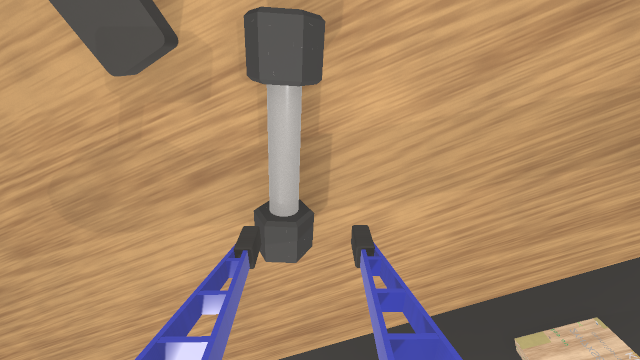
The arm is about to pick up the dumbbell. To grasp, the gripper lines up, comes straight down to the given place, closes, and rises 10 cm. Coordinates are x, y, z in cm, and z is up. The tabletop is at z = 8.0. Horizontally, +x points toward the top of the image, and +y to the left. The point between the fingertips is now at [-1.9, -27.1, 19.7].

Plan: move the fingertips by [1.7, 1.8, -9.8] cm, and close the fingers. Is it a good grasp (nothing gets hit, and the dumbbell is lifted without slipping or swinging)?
Yes

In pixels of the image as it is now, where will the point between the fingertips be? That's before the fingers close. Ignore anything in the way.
[286, 137]
